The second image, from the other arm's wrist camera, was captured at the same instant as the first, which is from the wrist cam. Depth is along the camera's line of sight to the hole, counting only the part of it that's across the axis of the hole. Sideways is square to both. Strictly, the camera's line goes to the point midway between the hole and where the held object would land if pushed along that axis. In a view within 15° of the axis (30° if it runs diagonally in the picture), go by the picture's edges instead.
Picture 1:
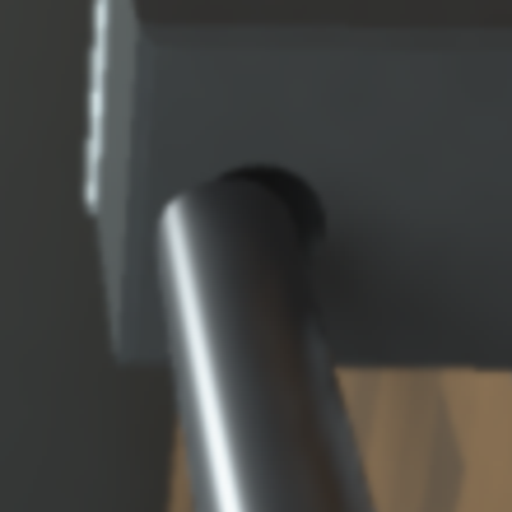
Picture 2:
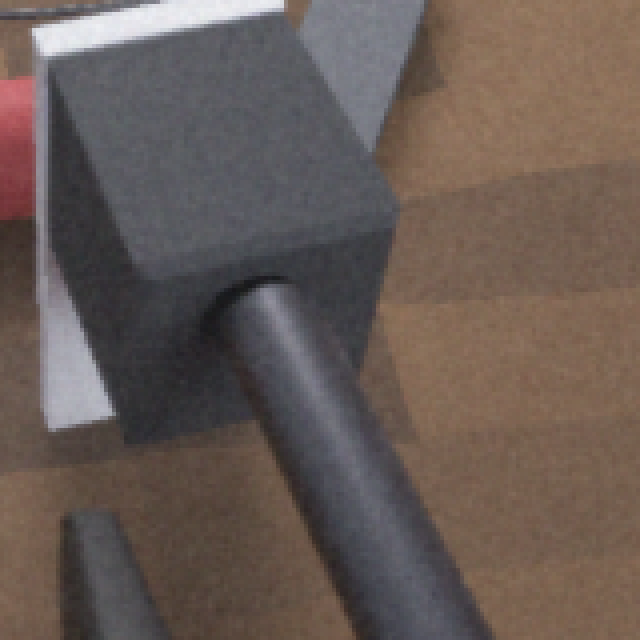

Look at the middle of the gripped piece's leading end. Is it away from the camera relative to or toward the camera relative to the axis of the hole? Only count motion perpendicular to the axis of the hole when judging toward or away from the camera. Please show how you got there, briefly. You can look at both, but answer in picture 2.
Picture 2: tip at (266, 318), hole at (249, 309)
Picture 1: tip at (225, 243), hole at (255, 229)
Let g be the gap along the axis, d the offset away from picture 2's camera, and s the offset to the right in picture 2
s ≈ 1.5 mm
In picture 2 it looks 1.9 mm out along the axis: 0.83 g + 0.56 d = 1.9
In picture 1 it looks -3.0 mm across the axis (right is positive): 1.0 d - 0.02 s = -3.0
Solving: g = 4.3 mm, d = -3.0 mm
=> toward

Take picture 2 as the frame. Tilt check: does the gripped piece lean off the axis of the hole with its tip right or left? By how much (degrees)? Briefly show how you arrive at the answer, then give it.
Tip at (266, 318)
30 mm back along its center line: (364, 516)
If it were straight, that would be at (364, 518)
The difference has a component of 1.0 px right
At about 8.87 px/mm, that's 1.0 / 8.87 = 0.1 mm
Its rear end leans asin(0.1 / 30) = 0° that way
=> 0°

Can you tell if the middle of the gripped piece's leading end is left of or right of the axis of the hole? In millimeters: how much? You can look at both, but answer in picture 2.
right, 1.5 mm

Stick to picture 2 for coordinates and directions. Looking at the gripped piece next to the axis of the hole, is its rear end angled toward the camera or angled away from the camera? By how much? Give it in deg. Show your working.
If it were straight, the gripped piece would be seen about 57° from end-on
It's seen about 56° from end-on
Its rear end leans 57 - 56 = 1° toward the camera, so its tip points away from the camera
=> toward, 1°
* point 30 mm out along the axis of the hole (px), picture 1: (295, 367)
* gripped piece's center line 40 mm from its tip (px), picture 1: (269, 443)
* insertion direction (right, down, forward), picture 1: [0.04, -0.48, 0.87]
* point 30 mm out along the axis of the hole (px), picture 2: (342, 502)
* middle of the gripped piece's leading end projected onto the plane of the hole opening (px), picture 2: (254, 293)
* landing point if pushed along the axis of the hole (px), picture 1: (221, 225)
